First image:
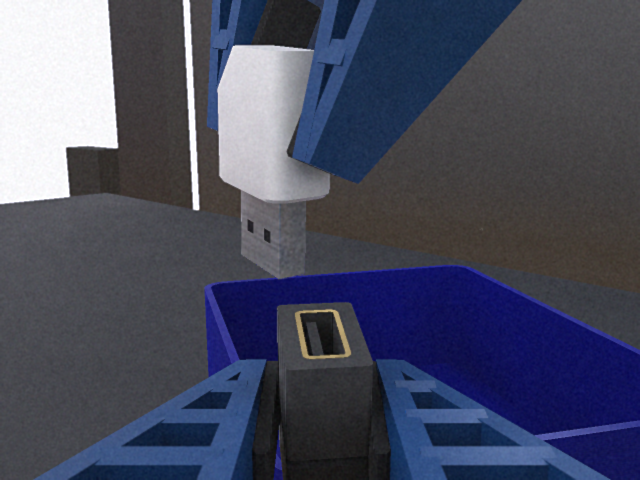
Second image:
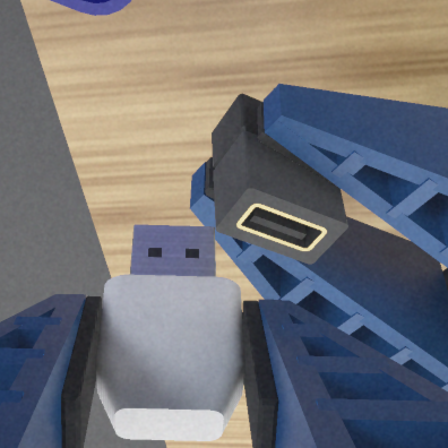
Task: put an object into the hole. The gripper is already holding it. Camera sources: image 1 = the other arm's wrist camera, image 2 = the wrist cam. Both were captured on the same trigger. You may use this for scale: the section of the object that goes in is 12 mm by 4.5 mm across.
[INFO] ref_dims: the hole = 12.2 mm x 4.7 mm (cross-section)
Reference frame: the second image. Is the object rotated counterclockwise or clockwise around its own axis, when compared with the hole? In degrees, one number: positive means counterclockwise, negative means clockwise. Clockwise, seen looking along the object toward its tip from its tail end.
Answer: 26

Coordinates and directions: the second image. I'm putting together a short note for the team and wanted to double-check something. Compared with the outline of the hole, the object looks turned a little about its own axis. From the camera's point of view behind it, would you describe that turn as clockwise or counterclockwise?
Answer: Counterclockwise

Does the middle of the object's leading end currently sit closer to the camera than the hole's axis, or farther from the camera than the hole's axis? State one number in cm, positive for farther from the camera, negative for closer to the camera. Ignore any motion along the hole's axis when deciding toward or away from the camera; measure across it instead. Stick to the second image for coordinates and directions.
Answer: -0.37

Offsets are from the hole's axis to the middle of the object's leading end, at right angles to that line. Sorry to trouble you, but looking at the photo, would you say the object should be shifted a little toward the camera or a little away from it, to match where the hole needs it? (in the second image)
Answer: away

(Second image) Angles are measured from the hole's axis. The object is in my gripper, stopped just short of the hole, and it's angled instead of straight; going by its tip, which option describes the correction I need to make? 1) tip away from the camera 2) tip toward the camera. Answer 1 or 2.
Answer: 2

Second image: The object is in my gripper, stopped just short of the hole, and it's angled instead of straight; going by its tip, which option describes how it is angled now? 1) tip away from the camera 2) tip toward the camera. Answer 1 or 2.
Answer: 1

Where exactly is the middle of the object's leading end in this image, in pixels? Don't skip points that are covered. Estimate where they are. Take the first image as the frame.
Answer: [272, 264]

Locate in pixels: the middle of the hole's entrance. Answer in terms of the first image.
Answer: [321, 332]

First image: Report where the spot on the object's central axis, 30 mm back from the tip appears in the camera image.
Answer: [272, 59]

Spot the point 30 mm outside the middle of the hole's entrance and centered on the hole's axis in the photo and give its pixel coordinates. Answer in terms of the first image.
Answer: [323, 103]

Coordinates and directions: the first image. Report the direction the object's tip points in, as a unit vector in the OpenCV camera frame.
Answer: [-0.02, 0.95, 0.31]

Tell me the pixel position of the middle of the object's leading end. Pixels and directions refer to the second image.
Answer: [174, 234]

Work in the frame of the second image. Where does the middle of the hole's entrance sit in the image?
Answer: [281, 228]

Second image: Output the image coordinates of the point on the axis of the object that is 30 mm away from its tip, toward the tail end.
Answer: [169, 413]

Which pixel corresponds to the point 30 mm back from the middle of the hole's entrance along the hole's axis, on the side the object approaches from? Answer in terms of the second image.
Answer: [304, 401]

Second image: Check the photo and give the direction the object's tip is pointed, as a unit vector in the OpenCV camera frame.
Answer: [0.01, -0.67, 0.74]

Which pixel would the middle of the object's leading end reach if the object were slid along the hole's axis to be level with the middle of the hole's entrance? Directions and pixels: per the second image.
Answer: [174, 217]

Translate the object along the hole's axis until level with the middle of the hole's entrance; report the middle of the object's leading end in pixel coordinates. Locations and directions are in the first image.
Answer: [272, 286]

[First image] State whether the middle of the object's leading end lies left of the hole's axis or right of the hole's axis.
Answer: Left
